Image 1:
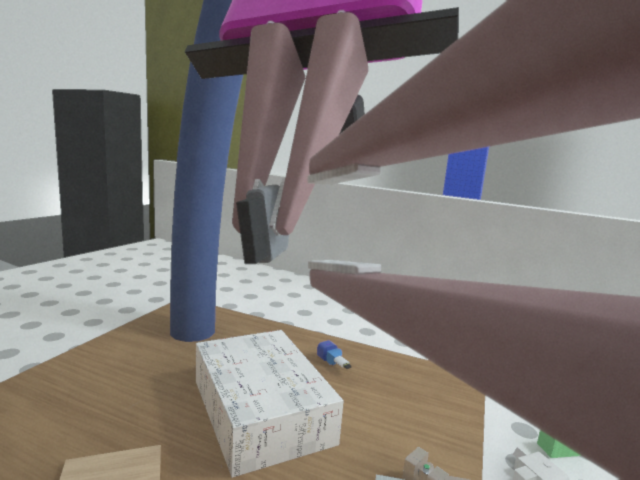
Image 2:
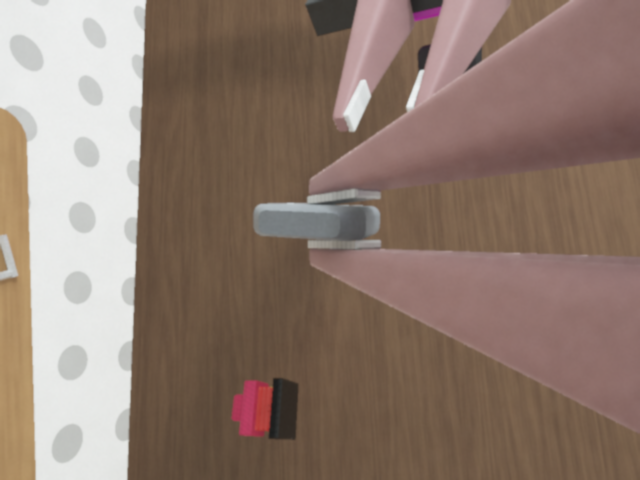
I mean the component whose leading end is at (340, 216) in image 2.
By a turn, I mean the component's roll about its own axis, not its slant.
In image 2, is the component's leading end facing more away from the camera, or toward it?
away

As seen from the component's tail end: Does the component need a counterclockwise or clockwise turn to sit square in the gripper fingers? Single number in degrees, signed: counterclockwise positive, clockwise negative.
4

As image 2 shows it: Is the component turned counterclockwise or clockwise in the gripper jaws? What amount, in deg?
4 degrees clockwise
